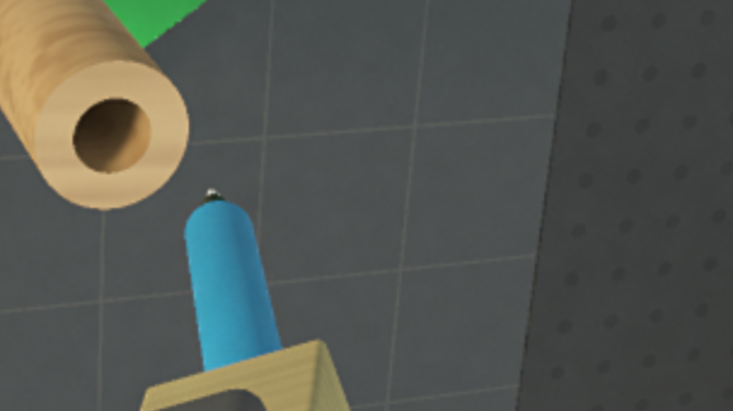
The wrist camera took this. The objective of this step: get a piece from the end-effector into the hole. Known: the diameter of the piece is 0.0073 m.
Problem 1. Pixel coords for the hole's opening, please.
(112, 136)
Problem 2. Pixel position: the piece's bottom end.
(211, 192)
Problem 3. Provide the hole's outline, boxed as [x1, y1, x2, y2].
[72, 98, 151, 173]
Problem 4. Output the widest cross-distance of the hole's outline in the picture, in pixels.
81
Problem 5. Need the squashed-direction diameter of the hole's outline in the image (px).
72
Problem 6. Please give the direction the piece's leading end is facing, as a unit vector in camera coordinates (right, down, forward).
[-0.13, -0.40, 0.91]
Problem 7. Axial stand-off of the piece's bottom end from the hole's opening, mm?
12.0 mm
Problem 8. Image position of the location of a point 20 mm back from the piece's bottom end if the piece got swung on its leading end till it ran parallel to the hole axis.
(271, 269)
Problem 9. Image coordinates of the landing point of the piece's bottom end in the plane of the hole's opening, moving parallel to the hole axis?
(179, 151)
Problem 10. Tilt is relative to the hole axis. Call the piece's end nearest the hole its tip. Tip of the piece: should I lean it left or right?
Left.
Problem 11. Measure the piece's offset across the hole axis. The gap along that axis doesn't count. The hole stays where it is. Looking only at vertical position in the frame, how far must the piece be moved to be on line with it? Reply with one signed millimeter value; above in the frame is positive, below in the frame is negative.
+3.3 mm
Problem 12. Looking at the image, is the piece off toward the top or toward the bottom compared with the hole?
It's off toward the bottom of the image.
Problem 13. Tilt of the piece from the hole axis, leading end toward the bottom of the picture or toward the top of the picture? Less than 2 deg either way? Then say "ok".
Down
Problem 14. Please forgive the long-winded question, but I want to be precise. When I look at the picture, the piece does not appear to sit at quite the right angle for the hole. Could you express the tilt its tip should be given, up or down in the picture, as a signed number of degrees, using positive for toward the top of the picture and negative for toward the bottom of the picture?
+7°
